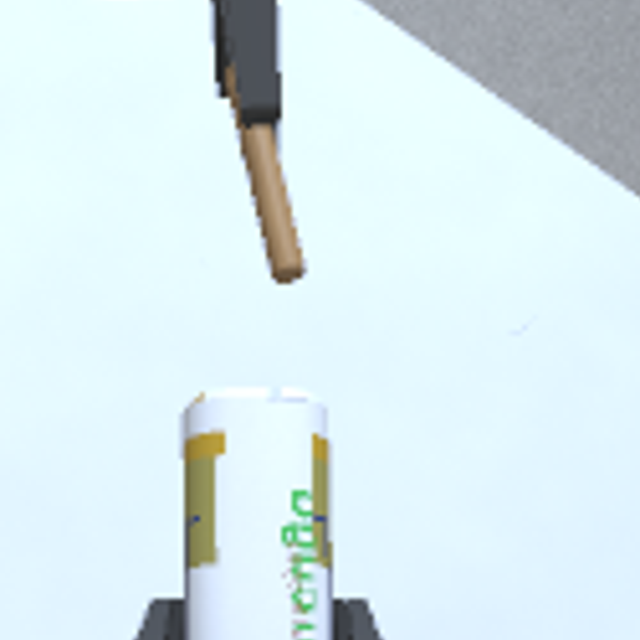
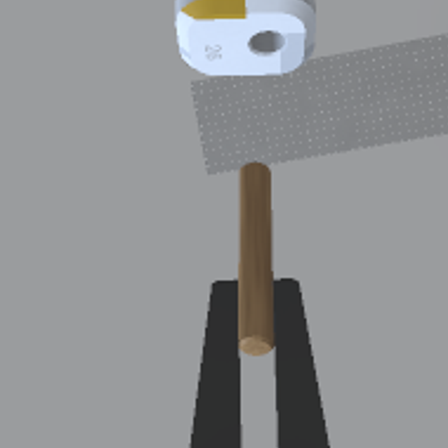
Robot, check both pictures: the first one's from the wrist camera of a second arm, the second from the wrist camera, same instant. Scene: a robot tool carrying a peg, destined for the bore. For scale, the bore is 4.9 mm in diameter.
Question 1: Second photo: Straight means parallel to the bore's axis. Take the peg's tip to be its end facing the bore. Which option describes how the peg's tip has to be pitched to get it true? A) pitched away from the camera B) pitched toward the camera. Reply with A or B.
B

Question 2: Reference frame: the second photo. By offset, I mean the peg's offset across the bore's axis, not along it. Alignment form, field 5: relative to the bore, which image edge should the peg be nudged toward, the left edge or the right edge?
Right edge

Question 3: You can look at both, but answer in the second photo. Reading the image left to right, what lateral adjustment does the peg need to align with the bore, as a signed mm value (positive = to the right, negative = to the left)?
+2 mm

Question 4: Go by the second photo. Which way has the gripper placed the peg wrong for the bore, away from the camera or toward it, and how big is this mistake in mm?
Away from the camera, 5 mm.
